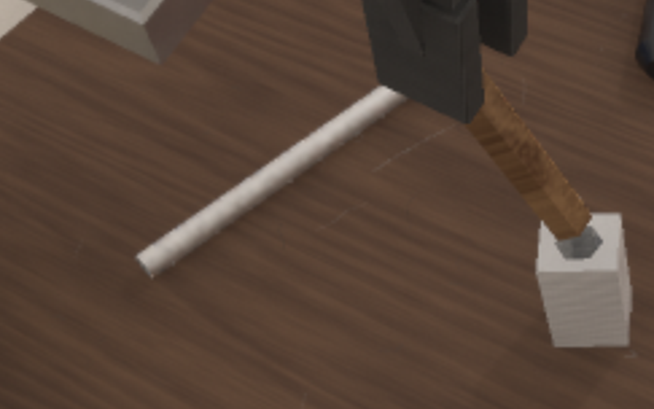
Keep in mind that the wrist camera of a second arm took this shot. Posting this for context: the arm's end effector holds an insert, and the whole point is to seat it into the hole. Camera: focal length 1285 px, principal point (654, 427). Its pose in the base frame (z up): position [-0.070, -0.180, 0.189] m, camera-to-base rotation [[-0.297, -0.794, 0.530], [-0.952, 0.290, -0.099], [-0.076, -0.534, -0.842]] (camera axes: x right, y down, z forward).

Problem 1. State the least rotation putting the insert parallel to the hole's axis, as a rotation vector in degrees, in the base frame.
[20, -7, 0]
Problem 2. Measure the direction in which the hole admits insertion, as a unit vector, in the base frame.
[0.00, 0.00, -1.00]
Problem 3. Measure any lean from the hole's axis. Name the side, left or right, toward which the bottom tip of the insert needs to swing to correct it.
left
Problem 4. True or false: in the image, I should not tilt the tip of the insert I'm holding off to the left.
False
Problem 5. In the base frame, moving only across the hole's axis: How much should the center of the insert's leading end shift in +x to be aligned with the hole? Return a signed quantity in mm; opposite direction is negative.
2
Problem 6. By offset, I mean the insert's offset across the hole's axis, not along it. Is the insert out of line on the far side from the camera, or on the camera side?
On the camera side, 2 mm.
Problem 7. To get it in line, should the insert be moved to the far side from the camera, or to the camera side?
To the far side from the camera, 2 mm.
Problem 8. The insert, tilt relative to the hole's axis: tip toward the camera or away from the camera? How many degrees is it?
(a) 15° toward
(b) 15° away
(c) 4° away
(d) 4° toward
d
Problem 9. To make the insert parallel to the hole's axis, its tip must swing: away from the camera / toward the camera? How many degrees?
Away, 4°
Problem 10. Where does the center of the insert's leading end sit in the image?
(572, 223)
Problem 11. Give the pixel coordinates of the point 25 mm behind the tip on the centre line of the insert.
(493, 122)
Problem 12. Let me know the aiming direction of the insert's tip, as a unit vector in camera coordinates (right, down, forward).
[0.43, 0.49, 0.76]
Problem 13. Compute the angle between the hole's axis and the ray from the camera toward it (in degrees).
41°
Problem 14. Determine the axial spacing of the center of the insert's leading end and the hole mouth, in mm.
7 mm
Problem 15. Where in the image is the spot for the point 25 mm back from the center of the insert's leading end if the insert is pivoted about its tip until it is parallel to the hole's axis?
(550, 111)
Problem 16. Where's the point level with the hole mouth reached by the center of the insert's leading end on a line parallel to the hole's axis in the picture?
(577, 252)
